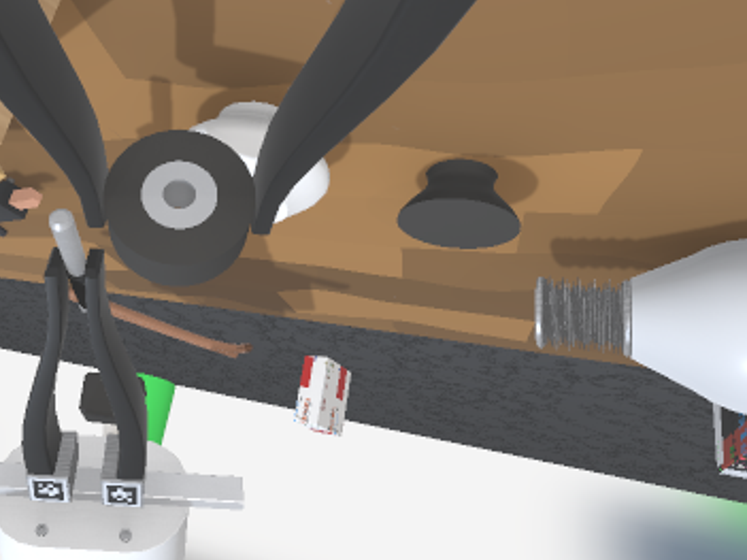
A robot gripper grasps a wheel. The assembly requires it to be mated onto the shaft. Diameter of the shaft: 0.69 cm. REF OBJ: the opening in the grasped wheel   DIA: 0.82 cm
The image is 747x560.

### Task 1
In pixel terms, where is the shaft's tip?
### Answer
x=60, y=217
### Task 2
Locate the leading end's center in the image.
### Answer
x=178, y=221
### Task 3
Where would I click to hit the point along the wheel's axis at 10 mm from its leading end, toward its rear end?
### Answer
x=178, y=204
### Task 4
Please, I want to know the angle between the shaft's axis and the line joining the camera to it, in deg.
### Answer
27.1
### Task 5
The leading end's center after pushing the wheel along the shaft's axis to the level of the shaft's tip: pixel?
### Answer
x=178, y=224
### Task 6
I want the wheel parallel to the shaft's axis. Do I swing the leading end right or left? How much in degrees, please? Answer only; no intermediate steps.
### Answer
0.0 degrees
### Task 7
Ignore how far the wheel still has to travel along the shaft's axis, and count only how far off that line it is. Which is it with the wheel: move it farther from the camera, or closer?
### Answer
Move it farther from the camera, 7.7 mm.
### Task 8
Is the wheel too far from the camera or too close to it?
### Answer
Too close to the camera, by 7.7 mm.
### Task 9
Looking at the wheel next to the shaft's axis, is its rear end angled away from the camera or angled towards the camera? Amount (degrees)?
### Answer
0.0 degrees
